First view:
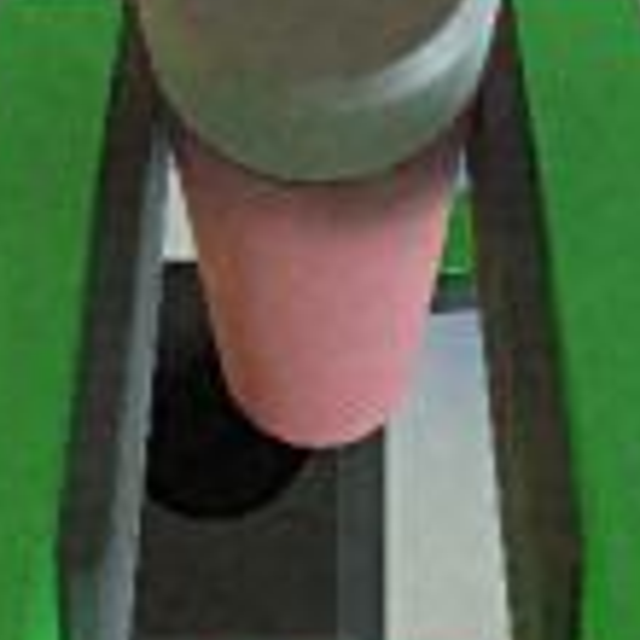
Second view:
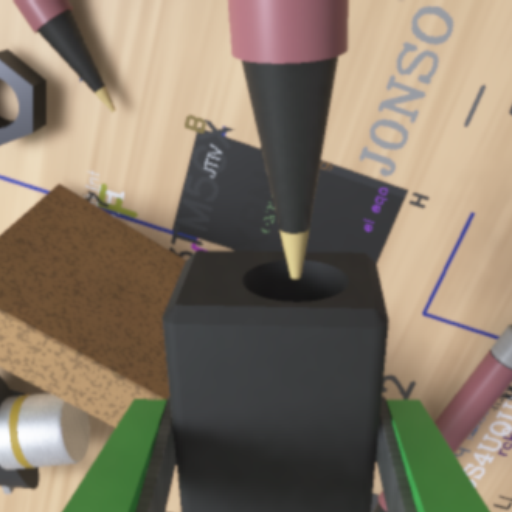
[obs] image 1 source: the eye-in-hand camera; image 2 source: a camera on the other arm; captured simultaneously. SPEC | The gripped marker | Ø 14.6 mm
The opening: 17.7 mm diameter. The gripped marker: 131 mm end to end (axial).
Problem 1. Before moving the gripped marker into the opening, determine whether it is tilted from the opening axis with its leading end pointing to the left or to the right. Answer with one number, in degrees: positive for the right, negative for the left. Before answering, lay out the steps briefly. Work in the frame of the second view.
Leading end at (295, 276)
30 mm back along its center line: (290, 63)
If it were straight, that would be at (299, 60)
The difference has a component of 9.0 px to the left
At about 7.82 px/mm, that's 9.0 / 7.82 = 1.2 mm
Its back end leans asin(1.2 / 30) = 2° that way, so its leading end points to the right
Final answer: 2
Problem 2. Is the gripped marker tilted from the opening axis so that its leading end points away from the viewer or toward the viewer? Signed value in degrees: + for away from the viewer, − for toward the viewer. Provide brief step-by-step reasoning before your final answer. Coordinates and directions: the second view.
Leading end at (295, 276)
30 mm back along its center line: (290, 63)
If it were straight, that would be at (299, 60)
The difference has a component of 2.1 px toward the viewer
At about 0.98 px/mm, that's 2.1 / 0.98 = 2.1 mm
Its back end leans asin(2.1 / 30) = 4° that way, so its leading end points away from the viewer
Final answer: 4
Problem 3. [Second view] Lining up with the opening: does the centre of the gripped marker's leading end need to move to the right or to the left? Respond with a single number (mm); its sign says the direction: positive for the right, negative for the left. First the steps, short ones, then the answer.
Leading end at (295, 276), opening at (295, 279)
Gap along the axis ≈ 4.5 mm
Pushed straight in, it lands at (295, 303)
Its miss has a component of 0.4 px to the right
Scale that way ≈ 6.21 px/mm
Offset = 0.4 / 6.21 = 0.1 mm
Final answer: -0.1
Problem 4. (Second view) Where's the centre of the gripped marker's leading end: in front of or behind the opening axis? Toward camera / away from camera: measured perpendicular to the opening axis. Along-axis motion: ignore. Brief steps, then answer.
Leading end at (295, 276), opening at (295, 279)
Gap along the axis ≈ 4.5 mm
Pushed straight in, it lands at (295, 303)
Its miss has a component of 24.2 px toward the viewer
Scale that way ≈ 2.56 px/mm
Offset = 24.2 / 2.56 = 9.5 mm
Final answer: In front
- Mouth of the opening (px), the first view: (215, 418)
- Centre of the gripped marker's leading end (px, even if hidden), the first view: (318, 406)
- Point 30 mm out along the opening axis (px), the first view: (172, 351)
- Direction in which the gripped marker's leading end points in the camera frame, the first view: [0.01, 0.33, 0.94]
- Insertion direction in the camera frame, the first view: [0.08, 0.37, 0.93]
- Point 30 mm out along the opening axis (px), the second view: (298, 86)
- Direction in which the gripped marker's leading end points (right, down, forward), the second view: [0.04, 0.82, 0.57]
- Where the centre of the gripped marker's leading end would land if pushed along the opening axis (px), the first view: (322, 415)
